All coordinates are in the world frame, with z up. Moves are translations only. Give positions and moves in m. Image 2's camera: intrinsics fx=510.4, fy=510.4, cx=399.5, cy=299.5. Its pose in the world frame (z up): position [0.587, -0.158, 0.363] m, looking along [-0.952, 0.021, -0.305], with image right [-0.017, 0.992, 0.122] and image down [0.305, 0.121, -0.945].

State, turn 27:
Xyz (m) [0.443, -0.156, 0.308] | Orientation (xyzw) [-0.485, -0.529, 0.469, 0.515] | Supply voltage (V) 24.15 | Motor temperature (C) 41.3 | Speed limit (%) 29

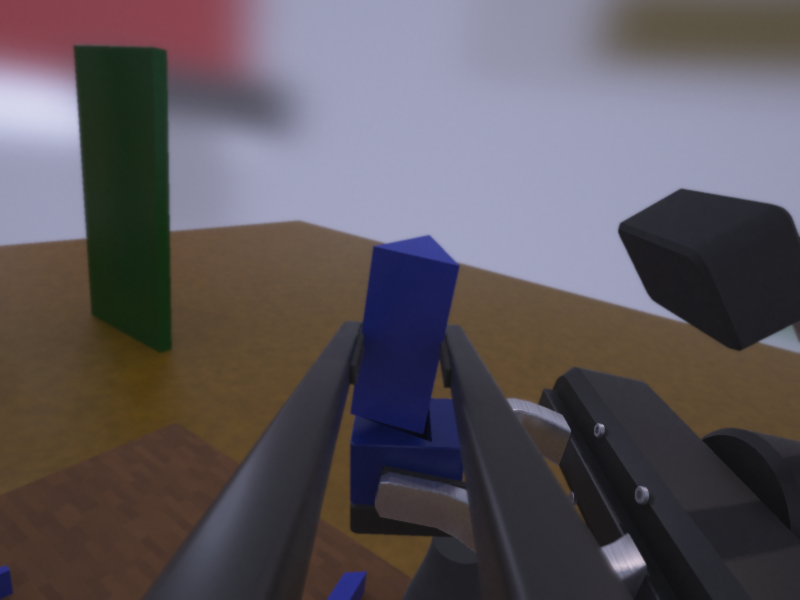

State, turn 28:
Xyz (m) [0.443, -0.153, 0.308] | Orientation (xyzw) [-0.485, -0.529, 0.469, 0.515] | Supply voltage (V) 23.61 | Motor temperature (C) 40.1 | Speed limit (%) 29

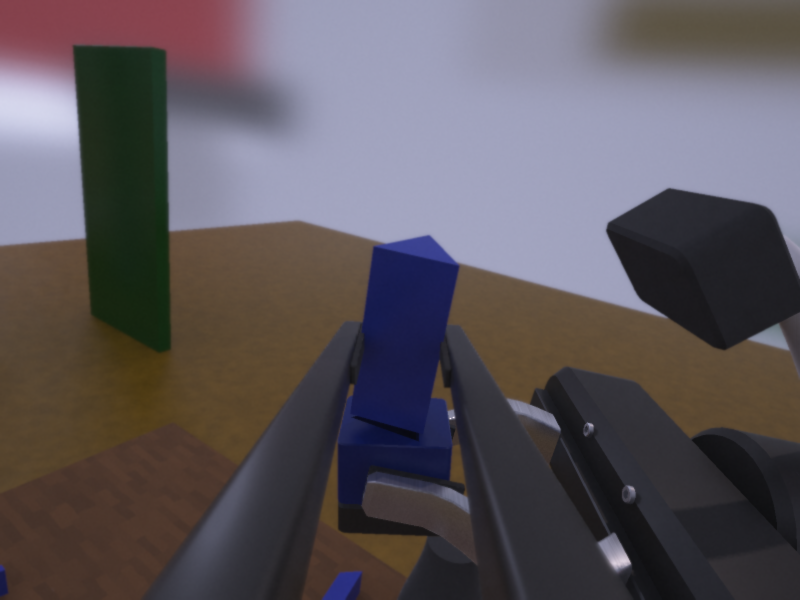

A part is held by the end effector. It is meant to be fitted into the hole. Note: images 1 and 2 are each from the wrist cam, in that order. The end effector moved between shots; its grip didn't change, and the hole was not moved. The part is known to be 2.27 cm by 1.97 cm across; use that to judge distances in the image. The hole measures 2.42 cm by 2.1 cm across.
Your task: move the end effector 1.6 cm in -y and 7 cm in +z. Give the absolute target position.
[0.443, -0.169, 0.378]

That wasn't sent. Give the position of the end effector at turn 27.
[0.443, -0.156, 0.308]
